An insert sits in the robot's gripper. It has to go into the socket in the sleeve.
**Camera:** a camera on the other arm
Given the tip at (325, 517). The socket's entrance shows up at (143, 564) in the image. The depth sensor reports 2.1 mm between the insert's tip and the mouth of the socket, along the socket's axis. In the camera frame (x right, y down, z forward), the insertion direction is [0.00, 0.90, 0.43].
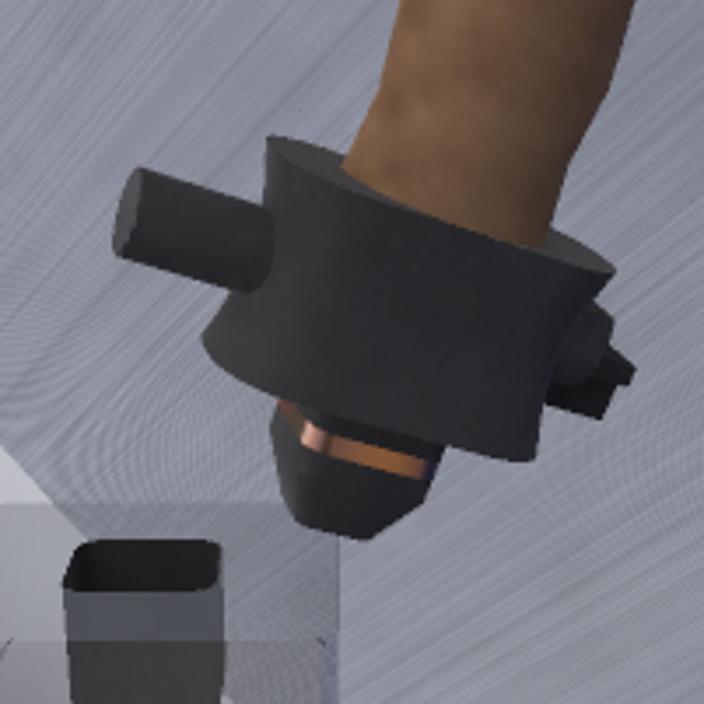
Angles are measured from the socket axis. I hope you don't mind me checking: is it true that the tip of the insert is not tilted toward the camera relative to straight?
Yes
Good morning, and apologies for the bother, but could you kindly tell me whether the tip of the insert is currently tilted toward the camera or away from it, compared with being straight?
Away
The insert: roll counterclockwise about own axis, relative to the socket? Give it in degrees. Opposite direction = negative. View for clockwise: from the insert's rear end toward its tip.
15
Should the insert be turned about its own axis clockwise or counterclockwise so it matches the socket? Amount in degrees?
Clockwise, 15°
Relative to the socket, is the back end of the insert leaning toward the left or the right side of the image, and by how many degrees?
Toward the right side, 20 degrees
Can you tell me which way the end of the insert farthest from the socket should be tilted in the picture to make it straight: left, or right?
Left
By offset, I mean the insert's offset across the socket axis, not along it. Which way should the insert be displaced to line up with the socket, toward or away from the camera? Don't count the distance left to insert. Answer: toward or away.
toward
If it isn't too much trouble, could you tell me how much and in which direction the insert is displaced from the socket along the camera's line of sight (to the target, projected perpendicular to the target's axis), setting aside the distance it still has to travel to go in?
1 mm away from the camera
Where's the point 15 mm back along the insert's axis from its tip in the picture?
(427, 248)
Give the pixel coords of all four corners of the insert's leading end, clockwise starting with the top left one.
(278, 491), (352, 509), (373, 544), (296, 525)
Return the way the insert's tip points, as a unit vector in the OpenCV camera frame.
[-0.34, 0.84, 0.42]
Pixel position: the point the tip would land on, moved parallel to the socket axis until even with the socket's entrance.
(325, 554)
